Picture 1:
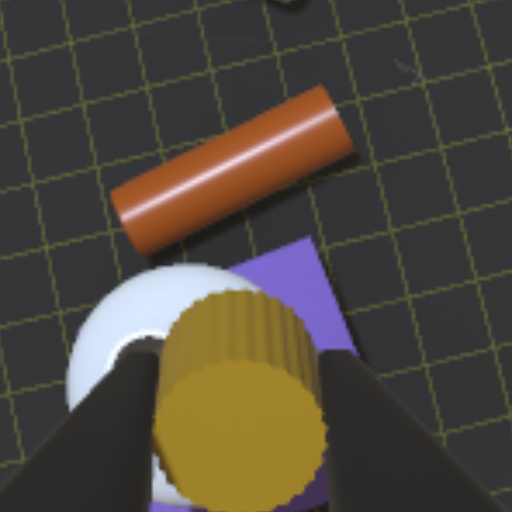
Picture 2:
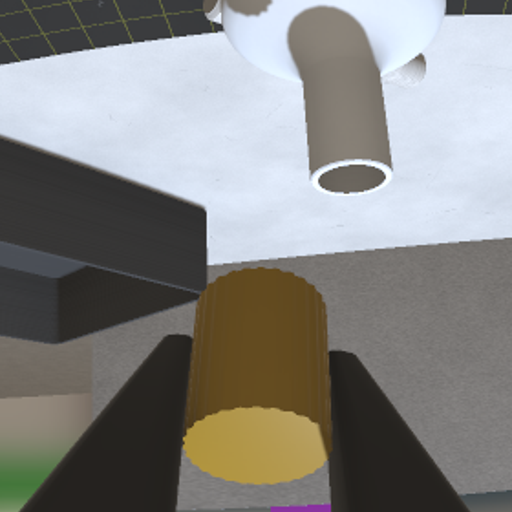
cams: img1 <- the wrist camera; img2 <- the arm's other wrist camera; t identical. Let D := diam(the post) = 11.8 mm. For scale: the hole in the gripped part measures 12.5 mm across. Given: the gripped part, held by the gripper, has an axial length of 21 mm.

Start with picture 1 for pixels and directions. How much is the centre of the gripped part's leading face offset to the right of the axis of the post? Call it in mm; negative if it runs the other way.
+13.7
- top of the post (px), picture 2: (351, 179)
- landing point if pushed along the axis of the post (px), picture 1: (257, 370)
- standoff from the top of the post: 19.3 mm
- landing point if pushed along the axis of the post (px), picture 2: (255, 179)
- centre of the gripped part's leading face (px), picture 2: (261, 313)
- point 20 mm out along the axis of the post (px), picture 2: (364, 316)
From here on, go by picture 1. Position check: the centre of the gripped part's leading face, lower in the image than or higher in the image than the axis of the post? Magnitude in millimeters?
0.4 mm higher
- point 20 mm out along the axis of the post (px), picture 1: (116, 364)
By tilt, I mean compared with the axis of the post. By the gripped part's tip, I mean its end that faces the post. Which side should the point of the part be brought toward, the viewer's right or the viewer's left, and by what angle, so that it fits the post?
The viewer's right, 6°
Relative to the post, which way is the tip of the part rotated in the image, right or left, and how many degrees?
Left, 6 degrees
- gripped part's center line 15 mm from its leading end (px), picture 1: (239, 416)
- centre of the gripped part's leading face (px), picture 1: (238, 360)
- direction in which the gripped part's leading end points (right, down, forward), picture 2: [0.02, -0.76, 0.65]
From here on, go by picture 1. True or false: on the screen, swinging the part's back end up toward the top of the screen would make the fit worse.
False
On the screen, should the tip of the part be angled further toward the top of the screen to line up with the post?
No
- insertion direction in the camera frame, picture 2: [-0.04, -0.97, 0.24]
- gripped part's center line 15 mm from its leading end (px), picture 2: (258, 408)
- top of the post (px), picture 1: (149, 374)
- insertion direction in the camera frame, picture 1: [0.14, 0.22, 0.96]
